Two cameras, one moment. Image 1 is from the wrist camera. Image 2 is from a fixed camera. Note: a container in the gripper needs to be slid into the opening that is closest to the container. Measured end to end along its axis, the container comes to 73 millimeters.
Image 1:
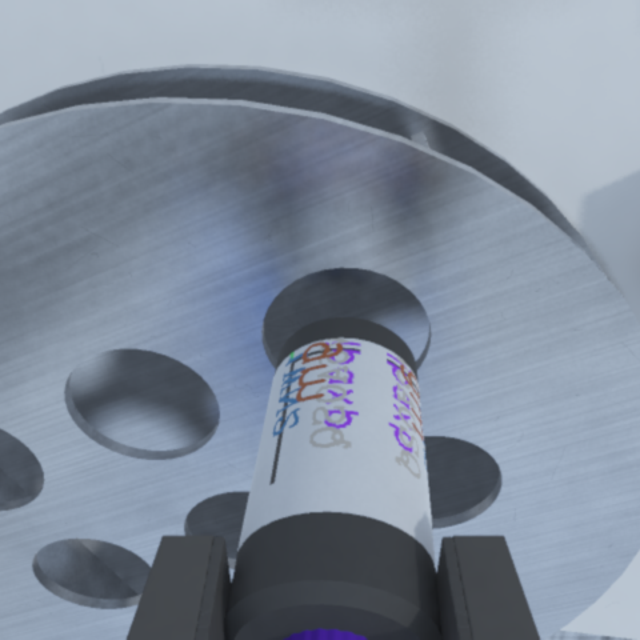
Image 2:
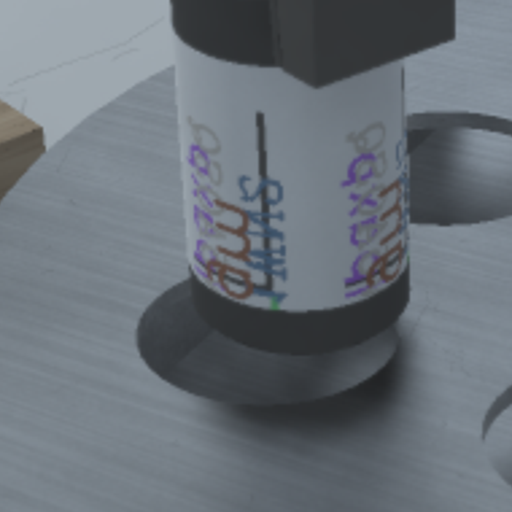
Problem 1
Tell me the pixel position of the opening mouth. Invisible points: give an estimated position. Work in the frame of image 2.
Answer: (266, 330)

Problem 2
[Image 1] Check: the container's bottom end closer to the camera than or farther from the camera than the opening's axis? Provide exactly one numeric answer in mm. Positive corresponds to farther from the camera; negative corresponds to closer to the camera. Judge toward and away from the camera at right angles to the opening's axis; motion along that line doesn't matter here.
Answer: 6

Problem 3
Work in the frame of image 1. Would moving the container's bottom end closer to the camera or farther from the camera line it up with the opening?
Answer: closer

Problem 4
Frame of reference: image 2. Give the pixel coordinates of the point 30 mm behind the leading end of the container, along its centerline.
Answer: (291, 127)

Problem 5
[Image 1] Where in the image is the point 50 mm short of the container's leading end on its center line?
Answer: (334, 584)

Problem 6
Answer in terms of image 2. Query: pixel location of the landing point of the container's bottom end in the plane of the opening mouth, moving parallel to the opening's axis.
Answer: (300, 315)

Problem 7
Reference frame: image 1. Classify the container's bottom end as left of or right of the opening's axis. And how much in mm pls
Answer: 0 mm

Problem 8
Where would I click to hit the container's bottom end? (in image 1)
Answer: (346, 367)

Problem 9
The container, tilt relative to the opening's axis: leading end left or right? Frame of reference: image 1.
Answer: right

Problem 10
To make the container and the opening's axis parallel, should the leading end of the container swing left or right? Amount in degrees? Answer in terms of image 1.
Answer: left, 2.0 degrees

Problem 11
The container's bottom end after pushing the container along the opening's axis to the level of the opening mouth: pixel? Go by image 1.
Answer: (346, 359)

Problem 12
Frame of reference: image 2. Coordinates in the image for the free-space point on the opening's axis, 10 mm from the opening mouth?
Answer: (261, 272)

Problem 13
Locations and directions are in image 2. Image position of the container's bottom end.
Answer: (299, 300)

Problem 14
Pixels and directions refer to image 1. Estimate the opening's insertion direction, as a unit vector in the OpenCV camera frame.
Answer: [0.02, -0.50, 0.86]

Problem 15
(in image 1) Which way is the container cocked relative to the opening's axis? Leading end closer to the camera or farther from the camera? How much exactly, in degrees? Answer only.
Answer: closer, 0.1 degrees

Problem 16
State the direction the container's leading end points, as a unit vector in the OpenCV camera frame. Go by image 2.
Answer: [0.13, 0.90, 0.42]

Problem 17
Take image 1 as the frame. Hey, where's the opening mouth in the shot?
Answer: (346, 338)

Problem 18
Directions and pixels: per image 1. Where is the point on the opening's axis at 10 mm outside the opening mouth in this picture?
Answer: (345, 368)

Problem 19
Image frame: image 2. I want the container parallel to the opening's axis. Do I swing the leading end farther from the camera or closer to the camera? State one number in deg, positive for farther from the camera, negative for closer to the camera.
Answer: -1.6
